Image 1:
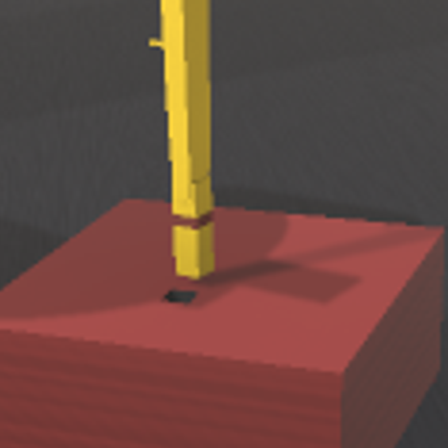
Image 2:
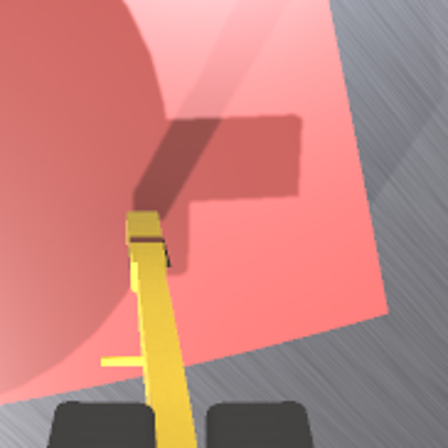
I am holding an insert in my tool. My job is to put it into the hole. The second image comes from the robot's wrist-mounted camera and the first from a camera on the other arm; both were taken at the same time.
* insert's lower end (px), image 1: (195, 272)
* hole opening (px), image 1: (180, 296)
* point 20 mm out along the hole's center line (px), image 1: (175, 173)
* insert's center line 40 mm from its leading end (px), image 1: (185, 19)
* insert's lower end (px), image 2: (142, 224)
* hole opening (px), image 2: (150, 256)
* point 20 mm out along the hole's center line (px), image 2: (160, 325)
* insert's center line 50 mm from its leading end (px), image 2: (171, 429)
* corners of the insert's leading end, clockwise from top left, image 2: (126, 211), (157, 210), (157, 238), (126, 238)
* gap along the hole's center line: 0.19 cm
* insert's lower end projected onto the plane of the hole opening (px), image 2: (141, 219)
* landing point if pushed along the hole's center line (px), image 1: (195, 283)

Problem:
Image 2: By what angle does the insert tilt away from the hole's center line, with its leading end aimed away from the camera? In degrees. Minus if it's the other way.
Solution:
0

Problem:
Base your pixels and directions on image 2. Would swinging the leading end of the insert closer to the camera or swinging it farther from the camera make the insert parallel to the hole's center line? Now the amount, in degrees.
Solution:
0 degrees

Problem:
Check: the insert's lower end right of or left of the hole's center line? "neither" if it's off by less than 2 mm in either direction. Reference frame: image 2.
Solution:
neither

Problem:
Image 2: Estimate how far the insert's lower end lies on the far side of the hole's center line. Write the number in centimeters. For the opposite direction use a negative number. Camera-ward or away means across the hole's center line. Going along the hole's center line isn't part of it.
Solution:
-0.61

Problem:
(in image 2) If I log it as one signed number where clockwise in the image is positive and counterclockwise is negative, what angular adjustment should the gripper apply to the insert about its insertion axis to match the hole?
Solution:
-13°

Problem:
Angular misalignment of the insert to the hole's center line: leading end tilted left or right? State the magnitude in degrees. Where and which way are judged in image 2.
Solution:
0 degrees

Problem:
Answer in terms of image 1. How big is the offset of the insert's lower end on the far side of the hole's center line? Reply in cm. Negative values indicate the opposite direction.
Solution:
0.57
